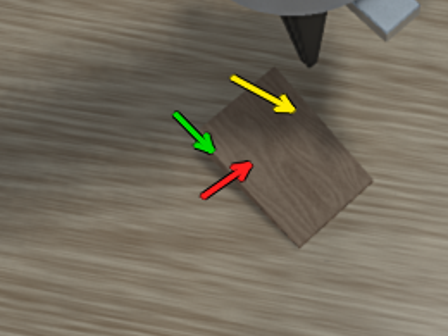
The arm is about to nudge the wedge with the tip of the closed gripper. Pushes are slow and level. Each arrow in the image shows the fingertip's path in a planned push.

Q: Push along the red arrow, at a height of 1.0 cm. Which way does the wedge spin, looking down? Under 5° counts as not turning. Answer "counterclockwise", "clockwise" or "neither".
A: neither

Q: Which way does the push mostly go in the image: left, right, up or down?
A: right

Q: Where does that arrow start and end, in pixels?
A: From (203, 196) to (248, 165)
